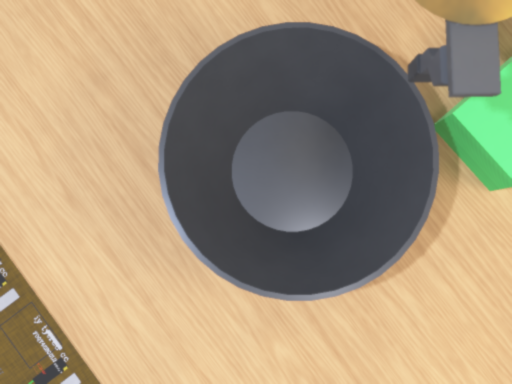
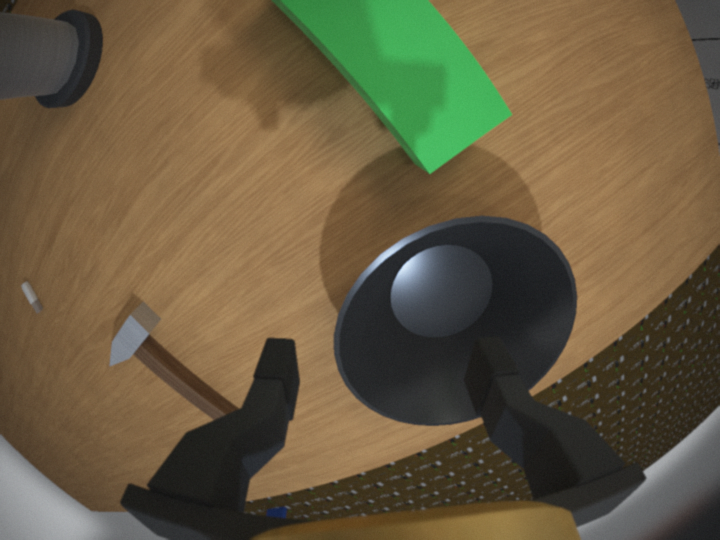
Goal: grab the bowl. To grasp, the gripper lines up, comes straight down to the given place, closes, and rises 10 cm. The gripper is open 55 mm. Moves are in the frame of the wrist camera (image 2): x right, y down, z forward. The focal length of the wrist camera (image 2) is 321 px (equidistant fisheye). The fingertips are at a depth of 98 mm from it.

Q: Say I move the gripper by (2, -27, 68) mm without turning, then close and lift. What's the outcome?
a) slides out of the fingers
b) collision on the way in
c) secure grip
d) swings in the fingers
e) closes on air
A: e

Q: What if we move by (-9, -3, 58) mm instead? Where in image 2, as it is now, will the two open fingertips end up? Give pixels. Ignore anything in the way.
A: (302, 323) and (413, 324)

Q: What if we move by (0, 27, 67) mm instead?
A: (323, 375) and (425, 375)
